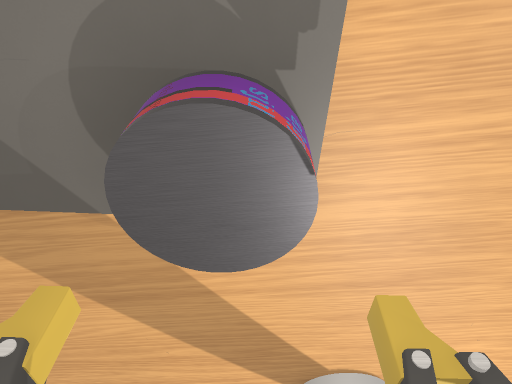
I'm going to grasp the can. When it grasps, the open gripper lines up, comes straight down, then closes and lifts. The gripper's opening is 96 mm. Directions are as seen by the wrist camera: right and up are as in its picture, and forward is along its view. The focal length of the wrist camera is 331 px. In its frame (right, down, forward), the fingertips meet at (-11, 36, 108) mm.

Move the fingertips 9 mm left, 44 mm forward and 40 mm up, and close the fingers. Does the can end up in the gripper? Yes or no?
Yes

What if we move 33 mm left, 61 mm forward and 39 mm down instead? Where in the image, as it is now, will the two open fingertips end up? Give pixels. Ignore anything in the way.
(76, 337) and (264, 342)
